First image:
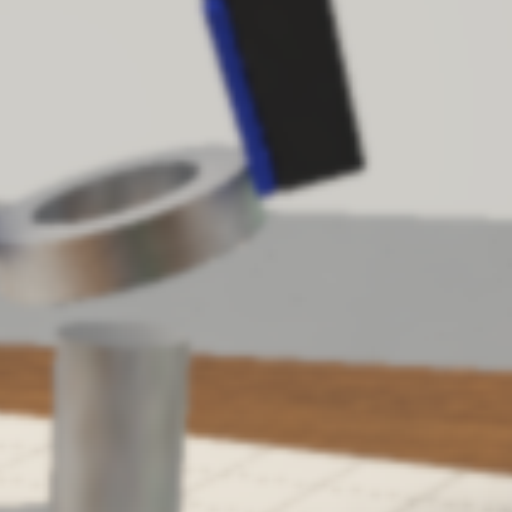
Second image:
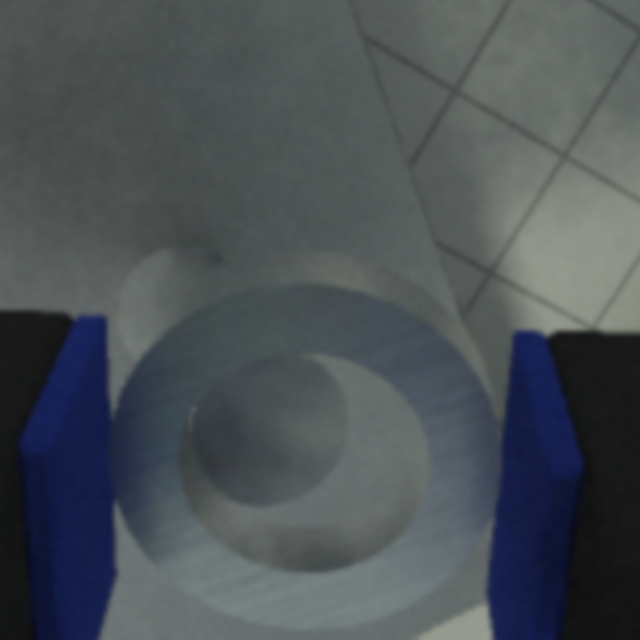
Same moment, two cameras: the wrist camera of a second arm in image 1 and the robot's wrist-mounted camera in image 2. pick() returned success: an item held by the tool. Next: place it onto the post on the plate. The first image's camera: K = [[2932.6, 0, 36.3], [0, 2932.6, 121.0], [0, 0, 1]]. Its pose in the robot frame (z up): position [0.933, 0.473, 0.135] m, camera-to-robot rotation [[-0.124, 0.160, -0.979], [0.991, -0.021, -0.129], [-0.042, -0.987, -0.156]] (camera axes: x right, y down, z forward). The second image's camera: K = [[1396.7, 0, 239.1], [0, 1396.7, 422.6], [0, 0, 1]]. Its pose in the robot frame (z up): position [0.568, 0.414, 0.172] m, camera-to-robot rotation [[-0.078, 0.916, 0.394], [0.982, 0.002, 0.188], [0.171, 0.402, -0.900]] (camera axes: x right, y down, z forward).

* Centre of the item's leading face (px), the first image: [133, 253]
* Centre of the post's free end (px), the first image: [123, 333]
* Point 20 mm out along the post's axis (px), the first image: [131, 155]
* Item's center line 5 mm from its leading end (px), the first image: [121, 212]
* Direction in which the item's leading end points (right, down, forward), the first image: [0.29, 0.94, 0.19]
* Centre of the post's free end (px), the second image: [270, 431]
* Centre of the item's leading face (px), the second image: [306, 425]
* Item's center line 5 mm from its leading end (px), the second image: [304, 453]
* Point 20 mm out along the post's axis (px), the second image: [341, 527]
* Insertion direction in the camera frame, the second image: [-0.25, -0.36, 0.90]
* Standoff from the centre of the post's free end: 8.4 mm
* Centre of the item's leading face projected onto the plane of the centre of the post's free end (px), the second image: [278, 390]
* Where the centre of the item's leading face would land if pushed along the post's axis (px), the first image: [130, 327]
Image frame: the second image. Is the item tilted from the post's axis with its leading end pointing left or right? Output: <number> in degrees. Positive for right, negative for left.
19
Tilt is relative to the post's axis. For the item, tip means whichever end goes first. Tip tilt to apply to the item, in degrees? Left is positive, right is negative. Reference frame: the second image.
+19°
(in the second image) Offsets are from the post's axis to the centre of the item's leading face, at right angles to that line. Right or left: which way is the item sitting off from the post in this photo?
right
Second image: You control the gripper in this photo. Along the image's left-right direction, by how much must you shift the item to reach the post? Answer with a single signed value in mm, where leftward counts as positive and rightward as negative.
+0.7 mm
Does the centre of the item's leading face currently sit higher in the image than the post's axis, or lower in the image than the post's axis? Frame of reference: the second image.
Higher
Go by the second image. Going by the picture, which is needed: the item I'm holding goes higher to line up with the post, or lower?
lower
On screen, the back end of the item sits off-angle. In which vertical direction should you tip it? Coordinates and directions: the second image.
Up
